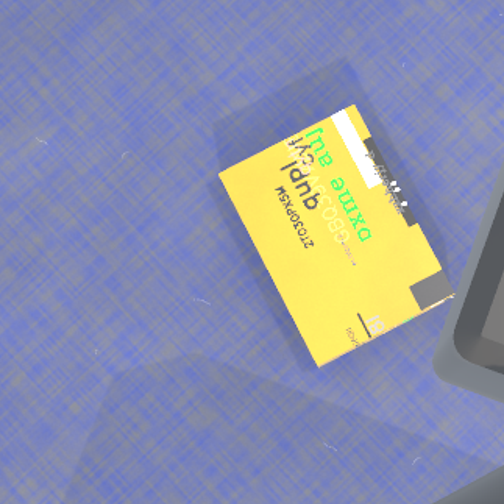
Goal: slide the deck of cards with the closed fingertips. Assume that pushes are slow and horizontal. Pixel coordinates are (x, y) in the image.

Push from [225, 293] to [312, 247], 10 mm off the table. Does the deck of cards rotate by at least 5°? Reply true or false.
false
